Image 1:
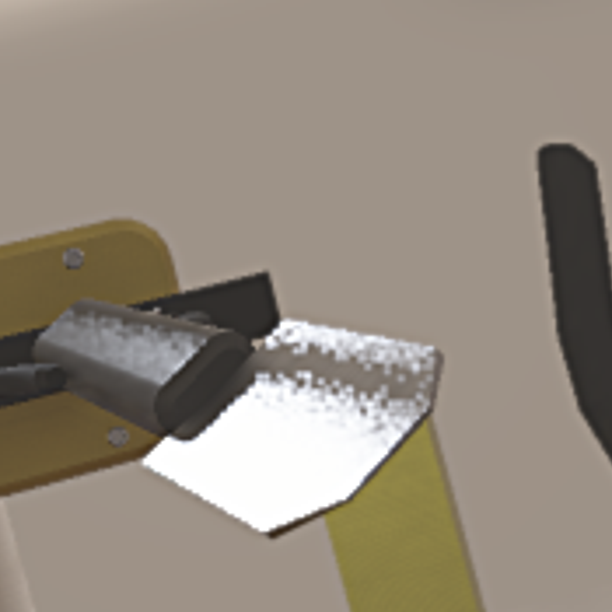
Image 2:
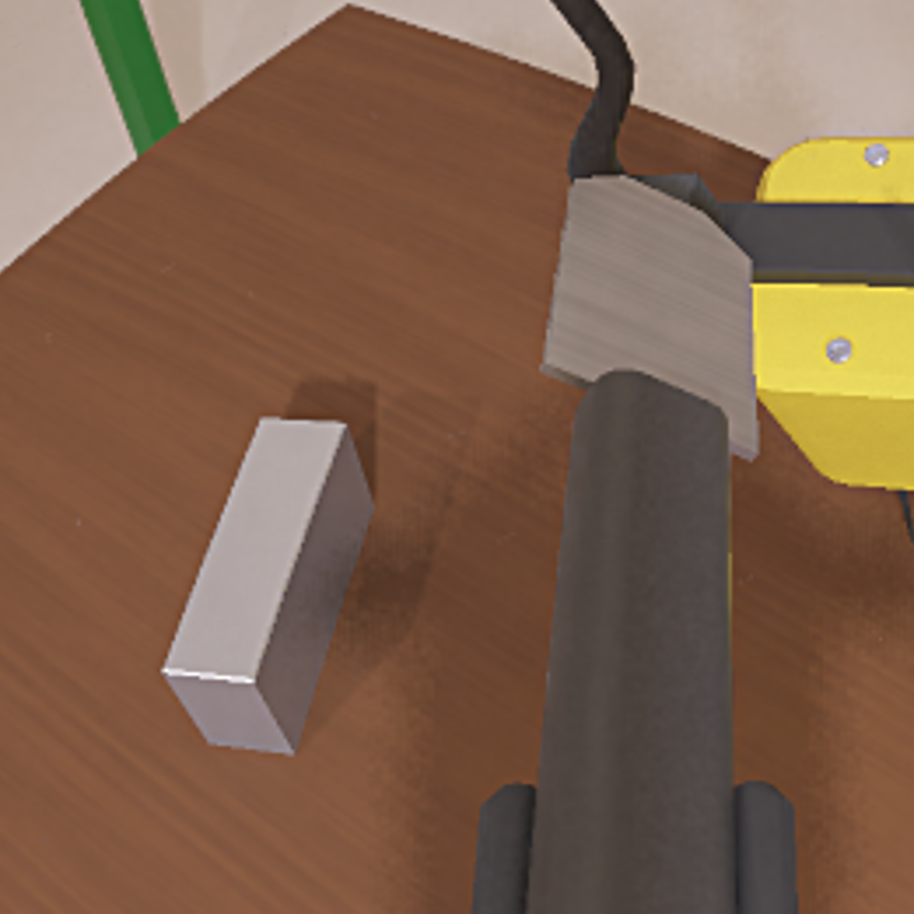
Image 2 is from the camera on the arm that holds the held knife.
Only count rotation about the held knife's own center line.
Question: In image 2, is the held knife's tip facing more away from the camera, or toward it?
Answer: away

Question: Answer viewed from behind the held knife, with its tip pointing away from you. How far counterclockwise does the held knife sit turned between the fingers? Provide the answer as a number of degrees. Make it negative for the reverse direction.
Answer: -30
